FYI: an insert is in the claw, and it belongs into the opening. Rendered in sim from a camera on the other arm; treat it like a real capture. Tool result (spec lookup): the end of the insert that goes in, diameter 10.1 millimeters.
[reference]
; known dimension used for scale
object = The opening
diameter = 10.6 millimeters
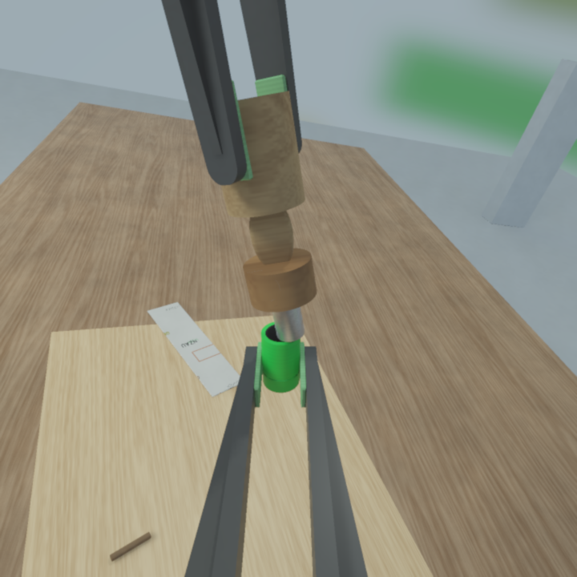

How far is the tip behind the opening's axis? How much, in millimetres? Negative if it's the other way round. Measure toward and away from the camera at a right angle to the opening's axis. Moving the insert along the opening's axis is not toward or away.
-2.6
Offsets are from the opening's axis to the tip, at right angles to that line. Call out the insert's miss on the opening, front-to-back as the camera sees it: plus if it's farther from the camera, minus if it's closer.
-2.6 mm
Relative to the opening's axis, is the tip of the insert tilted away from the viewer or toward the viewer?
Toward
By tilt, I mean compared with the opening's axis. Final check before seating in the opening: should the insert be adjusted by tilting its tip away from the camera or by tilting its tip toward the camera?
It should be adjusted by tilting its tip 6.4° away from the camera.
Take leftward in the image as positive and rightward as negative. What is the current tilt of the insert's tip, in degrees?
-9.5°
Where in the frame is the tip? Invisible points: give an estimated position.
(291,334)
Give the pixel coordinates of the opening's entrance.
(280,332)
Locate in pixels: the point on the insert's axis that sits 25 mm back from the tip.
(279,271)
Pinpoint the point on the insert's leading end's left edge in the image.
(278,336)
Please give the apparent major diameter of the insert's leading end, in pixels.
26
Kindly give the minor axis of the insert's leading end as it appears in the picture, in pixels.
14
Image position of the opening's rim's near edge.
(280,341)
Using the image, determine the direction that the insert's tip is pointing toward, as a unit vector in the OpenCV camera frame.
[0.17, 0.89, 0.41]
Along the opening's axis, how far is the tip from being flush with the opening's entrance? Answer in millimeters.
1.1 mm
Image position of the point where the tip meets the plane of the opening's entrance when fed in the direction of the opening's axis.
(291,336)
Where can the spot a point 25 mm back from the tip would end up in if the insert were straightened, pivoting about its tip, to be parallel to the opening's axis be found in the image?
(291,274)
